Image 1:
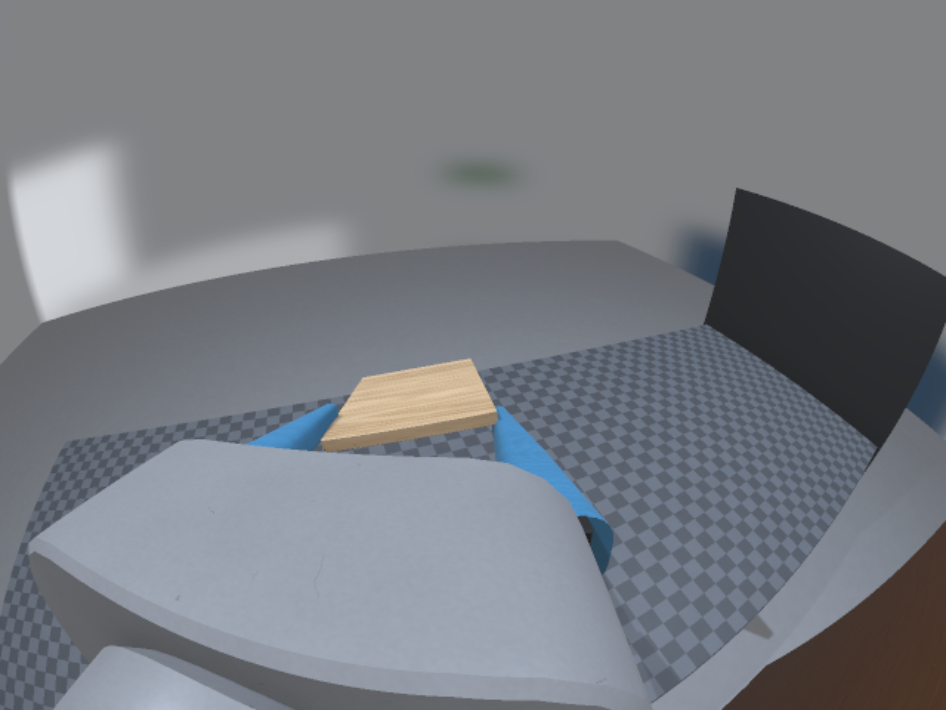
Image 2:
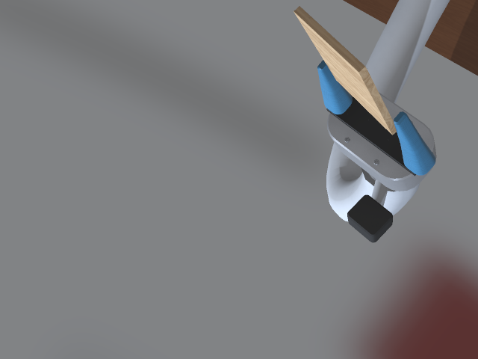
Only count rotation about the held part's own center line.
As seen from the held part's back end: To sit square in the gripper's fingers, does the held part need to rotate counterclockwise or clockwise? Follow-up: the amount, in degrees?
Clockwise, 9°
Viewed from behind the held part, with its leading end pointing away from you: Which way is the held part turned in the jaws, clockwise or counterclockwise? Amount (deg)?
Counterclockwise, 9°
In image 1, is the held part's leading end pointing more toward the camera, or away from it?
Away
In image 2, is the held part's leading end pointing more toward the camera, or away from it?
Toward
